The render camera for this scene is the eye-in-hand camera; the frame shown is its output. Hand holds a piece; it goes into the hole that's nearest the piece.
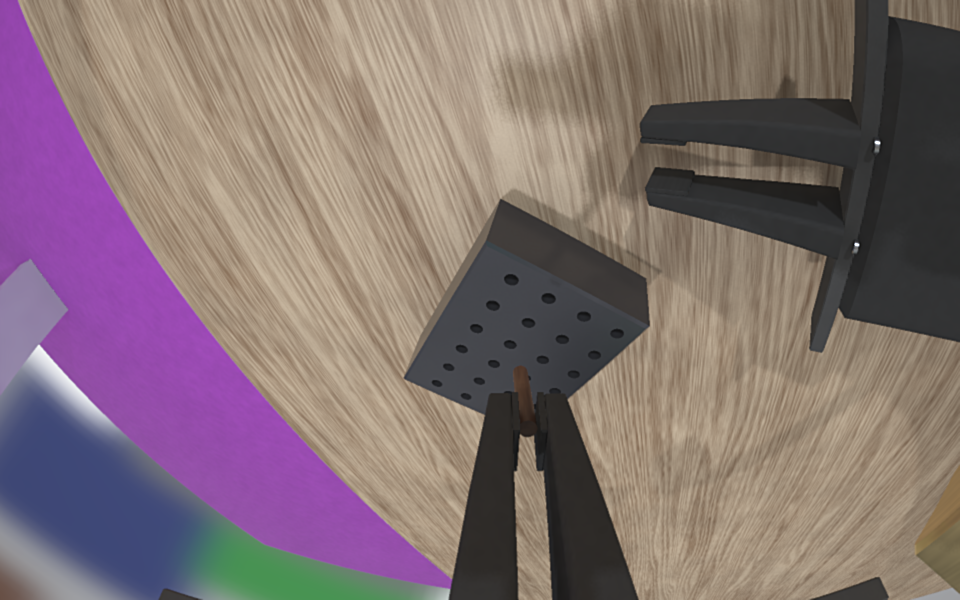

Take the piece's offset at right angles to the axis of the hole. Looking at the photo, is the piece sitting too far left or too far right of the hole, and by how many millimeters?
Too far left, 5.2 mm

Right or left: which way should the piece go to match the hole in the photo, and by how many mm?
Right, 5.2 mm

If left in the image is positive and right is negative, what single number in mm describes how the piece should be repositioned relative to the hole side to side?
-5.2 mm

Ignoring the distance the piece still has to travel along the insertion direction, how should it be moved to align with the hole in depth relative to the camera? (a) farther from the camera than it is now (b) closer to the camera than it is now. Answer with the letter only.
a

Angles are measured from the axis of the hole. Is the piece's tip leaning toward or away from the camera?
It's leaning away from the camera.

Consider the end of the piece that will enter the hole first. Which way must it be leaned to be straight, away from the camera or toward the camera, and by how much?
Toward the camera, 31°

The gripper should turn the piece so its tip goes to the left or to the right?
So the tip goes to the right.

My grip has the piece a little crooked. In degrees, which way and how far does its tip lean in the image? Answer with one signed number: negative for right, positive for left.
8°
